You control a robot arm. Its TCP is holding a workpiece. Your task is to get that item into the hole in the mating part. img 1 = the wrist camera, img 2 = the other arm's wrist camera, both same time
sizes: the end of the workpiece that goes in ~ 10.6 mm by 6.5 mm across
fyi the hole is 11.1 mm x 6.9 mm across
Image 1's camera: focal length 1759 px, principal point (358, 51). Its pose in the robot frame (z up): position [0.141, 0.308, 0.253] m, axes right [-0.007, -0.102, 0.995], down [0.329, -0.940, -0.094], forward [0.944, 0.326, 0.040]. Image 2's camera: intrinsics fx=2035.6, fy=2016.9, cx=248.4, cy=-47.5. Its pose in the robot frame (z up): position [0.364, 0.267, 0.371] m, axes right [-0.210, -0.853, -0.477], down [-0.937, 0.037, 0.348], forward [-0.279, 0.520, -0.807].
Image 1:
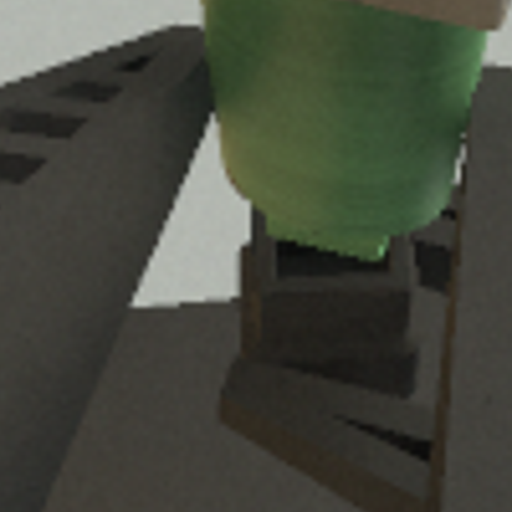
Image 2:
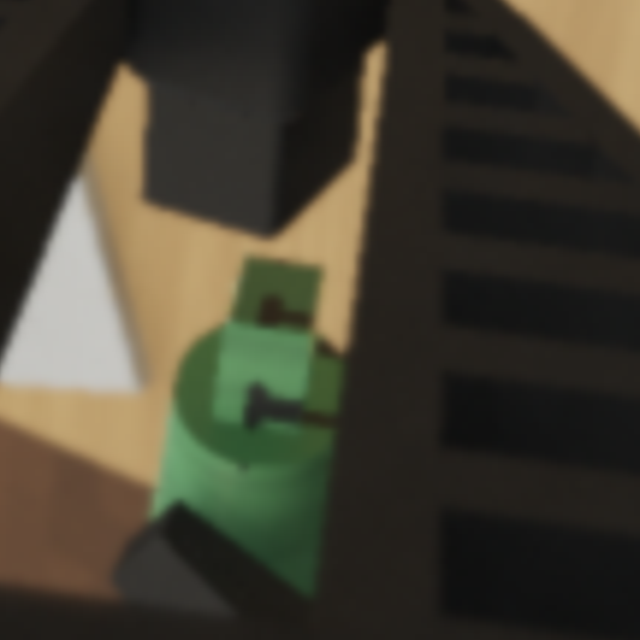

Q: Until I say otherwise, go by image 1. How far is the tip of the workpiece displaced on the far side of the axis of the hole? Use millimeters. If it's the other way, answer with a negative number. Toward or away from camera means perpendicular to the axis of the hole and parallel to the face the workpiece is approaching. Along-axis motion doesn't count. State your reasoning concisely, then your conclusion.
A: Image 1: tip at (333, 221), hole at (331, 242)
Image 2: tip at (277, 293), hole at (251, 183)
Let g be the gap along the axis, d the offset away from image 1's camera, and s the offset to the right in image 1
s ≈ 0.2 mm
In image 1 it looks 1.9 mm out along the axis: 0.49 g + 0.87 d = 1.9
In image 2 it looks 8.1 mm out along the axis: 0.88 g - 0.16 d + 0.45 s = 8.1
Solving: g = 8.6 mm, d = -2.7 mm
Answer: -2.7
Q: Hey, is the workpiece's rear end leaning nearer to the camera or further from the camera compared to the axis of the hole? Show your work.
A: If it were straight, the workpiece would be seen about 30° from end-on
It's seen about 33° from end-on
Its rear end leans 33 - 30 = 3° further from the camera, so its tip points nearer to the camera
Answer: Further
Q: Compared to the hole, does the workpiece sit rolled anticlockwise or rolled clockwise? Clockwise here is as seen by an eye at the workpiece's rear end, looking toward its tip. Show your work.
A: Across its tip, its midline runs from (280, 208) to (387, 234)
Matched to the hole, that would run from (278, 223) to (388, 218)
So it's rolled about 19° clockwise
Answer: Clockwise
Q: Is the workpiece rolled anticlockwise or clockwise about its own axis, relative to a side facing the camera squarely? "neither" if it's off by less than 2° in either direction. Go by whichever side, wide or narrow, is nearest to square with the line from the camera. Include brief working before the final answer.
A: Across its tip, its midline runs from (280, 208) to (387, 234)
Square to the camera, that would run from (278, 218) to (388, 223)
So it's rolled about 13° clockwise
Answer: Clockwise
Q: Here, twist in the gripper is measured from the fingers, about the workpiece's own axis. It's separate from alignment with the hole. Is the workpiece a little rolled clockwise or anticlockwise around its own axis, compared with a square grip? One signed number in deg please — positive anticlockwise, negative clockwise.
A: -7
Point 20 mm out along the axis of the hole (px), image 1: (335, 128)
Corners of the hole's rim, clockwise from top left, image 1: (271, 213), (385, 208), (391, 271), (274, 277)
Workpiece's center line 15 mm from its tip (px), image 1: (338, 124)
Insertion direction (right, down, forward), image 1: [-0.03, 0.58, 0.81]
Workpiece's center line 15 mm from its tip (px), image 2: (255, 456)
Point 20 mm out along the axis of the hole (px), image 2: (236, 409)
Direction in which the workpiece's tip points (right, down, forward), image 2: [0.11, -0.92, -0.38]
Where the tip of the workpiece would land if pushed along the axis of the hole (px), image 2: (284, 192)
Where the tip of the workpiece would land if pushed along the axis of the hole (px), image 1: (331, 266)
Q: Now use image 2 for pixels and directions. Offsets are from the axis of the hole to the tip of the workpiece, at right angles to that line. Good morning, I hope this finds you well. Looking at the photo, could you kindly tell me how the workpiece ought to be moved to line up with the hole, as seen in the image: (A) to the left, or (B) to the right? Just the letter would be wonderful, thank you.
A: A
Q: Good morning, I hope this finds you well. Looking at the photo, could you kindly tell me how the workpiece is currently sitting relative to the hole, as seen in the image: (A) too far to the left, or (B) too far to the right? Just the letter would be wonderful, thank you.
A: B
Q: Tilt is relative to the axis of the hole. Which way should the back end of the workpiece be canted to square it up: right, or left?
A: It should be canted right.
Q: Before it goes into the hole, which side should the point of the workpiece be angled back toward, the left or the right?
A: It should be angled back toward the left.
